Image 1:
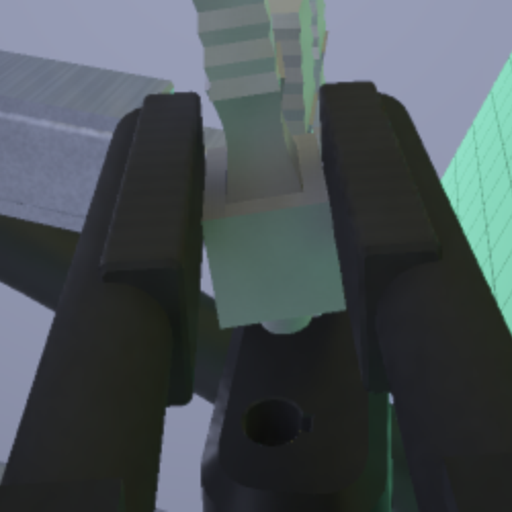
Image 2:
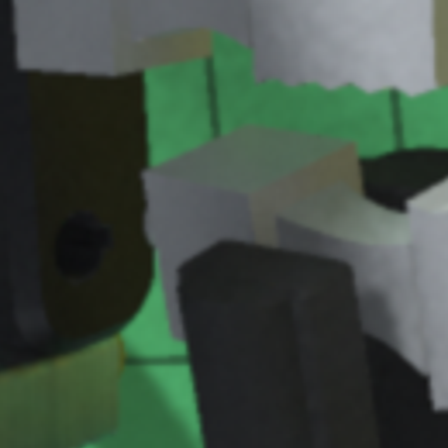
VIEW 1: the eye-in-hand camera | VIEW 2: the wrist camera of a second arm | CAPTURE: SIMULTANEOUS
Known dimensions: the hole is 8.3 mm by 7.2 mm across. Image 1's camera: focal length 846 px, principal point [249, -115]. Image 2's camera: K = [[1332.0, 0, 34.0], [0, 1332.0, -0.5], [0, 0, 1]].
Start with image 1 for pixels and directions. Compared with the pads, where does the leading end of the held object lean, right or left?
right

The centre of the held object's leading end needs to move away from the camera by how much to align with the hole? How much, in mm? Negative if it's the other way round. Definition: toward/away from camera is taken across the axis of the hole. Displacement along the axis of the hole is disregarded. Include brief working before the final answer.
Image 1: leading end at [286, 316], hole at [272, 420]
Image 2: leading end at [168, 218], hole at [80, 246]
Let g be the gap along the axis, d the offset away from image 1's camera, and s the offset to the right in image 1
s ≈ 2.5 mm
In image 1 it looks 10.8 mm out along the axis: 0.75 g + 0.67 d - 0.01 s = 10.8
In image 2 it looks 8.1 mm out along the axis: 0.72 g - 0.35 d + 0.6 s = 8.1
Solving: g = 11.0 mm, d = 3.8 mm
Final answer: -3.8

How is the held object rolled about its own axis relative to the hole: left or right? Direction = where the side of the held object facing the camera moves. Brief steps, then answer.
Across its leading end, its midline runs from [255, 320] to [317, 311]
Matched to the hole, that would run from [256, 317] to [317, 314]
So it's rolled about 9° right
Final answer: right

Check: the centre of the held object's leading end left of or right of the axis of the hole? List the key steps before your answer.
Leading end at [286, 316], hole at [272, 420]
Gap along the axis ≈ 11.0 mm
Pushed straight in, it lands at [291, 394]
Its miss has a component of 20.3 px right
Scale that way ≈ 8.05 px/mm
Offset = 20.3 / 8.05 = 2.5 mm
Final answer: right
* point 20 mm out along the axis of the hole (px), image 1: [263, 270]
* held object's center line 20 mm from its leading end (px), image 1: [262, 168]
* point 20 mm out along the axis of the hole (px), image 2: [228, 278]
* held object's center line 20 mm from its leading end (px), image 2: [322, 256]
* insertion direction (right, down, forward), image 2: [-0.68, -0.01, 0.73]
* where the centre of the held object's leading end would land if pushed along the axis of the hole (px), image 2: [90, 204]

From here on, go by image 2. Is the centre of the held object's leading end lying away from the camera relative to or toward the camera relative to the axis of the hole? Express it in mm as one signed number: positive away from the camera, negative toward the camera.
0.3
